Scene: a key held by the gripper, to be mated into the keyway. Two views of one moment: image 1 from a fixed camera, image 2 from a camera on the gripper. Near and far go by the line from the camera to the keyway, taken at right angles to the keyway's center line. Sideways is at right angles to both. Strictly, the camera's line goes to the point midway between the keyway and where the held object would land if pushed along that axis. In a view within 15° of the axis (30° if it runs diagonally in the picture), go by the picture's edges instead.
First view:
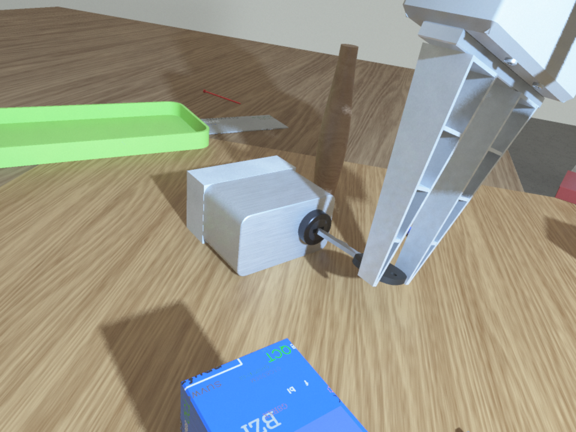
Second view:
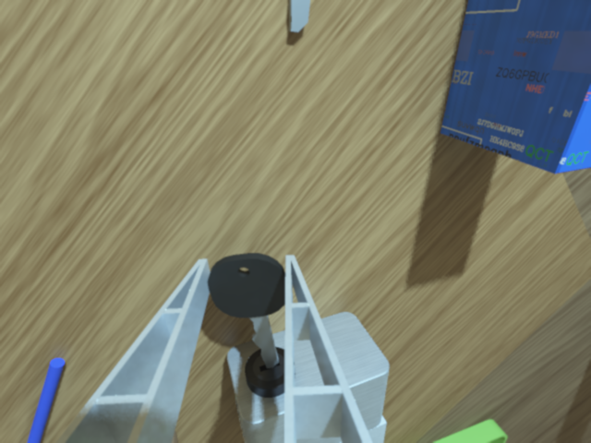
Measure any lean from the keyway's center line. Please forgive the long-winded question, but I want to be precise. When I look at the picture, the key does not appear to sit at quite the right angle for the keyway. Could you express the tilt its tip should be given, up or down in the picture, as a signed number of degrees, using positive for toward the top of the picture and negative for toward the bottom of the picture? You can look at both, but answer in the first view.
+3°
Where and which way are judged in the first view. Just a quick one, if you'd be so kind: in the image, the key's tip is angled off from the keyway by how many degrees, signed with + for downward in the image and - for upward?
+3°
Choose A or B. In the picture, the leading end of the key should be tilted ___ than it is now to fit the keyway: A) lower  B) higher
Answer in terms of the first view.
B
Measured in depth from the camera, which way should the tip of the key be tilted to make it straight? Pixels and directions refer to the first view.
Away from the camera
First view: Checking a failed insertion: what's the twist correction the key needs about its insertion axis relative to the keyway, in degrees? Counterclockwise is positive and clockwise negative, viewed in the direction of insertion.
19°
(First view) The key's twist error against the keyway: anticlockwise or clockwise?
The twist error is clockwise.
